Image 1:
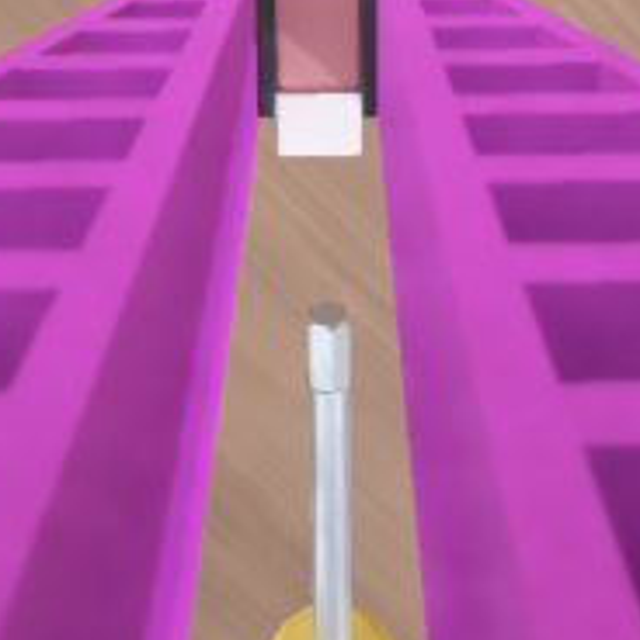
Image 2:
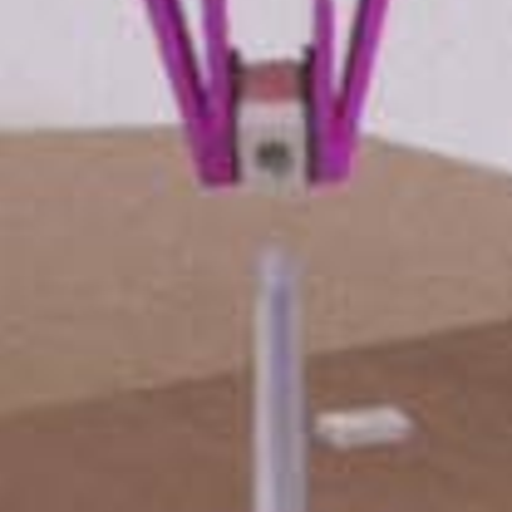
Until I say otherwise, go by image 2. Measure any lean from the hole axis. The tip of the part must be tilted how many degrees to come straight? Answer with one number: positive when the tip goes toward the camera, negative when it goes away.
-2°
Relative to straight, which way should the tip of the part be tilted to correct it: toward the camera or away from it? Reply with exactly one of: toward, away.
away
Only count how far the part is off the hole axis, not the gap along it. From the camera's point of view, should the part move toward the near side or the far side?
Toward the near side.
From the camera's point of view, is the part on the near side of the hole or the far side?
The far side.
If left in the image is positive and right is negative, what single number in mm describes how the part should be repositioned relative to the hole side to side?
+0.7 mm
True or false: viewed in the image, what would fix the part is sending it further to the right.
False
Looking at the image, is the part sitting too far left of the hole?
No
